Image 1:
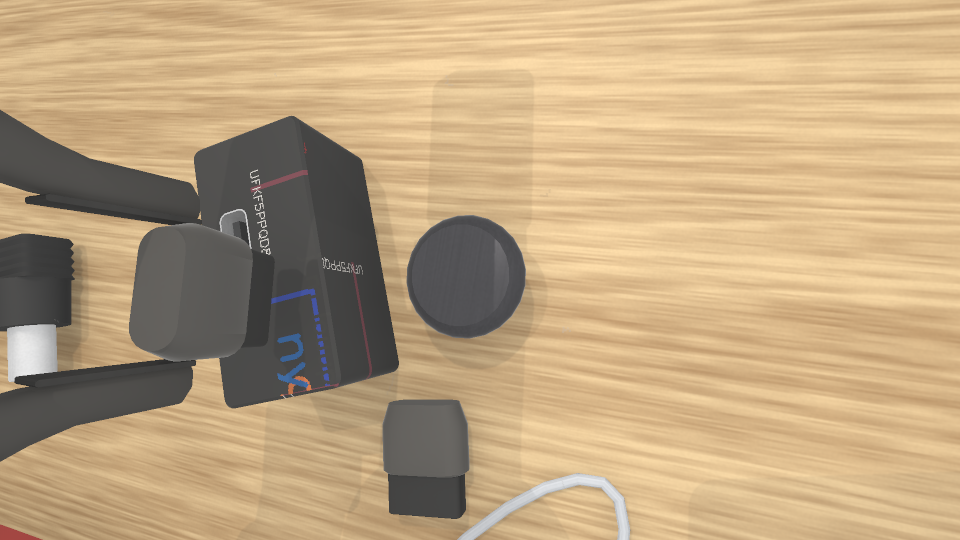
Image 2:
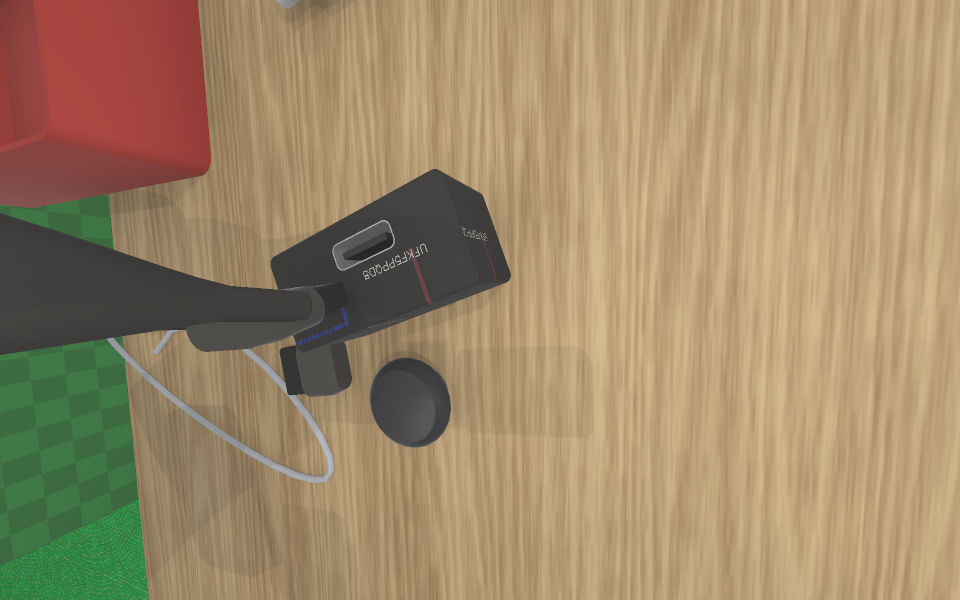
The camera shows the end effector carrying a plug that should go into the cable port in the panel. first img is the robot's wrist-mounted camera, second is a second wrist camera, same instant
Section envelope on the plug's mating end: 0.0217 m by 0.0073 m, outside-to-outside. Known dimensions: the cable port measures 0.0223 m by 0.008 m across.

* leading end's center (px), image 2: [317, 297]
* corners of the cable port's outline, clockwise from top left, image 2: [331, 247], [386, 219], [395, 244], [339, 271]
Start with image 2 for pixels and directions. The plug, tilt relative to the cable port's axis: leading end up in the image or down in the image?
up
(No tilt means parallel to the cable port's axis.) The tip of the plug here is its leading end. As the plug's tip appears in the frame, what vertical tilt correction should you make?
Tip tilted down
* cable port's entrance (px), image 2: [362, 246]
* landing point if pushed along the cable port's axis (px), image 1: [280, 300]
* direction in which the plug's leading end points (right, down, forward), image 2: [0.29, -0.26, 0.92]
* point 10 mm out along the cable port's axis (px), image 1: [205, 247]
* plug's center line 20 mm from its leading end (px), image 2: [260, 317]
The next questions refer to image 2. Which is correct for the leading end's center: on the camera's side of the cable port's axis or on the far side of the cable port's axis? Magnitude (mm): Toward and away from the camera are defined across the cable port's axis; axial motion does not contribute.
11 mm to the far side
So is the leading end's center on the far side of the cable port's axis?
yes
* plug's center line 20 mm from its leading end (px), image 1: [198, 292]
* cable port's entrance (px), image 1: [237, 252]
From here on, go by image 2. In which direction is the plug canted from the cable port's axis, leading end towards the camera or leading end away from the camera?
away
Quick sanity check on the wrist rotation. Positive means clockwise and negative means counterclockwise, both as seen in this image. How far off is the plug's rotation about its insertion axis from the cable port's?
14°
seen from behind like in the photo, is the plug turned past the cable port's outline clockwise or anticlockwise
clockwise
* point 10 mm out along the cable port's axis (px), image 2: [338, 244]
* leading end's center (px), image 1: [257, 300]
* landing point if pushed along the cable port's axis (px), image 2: [336, 295]
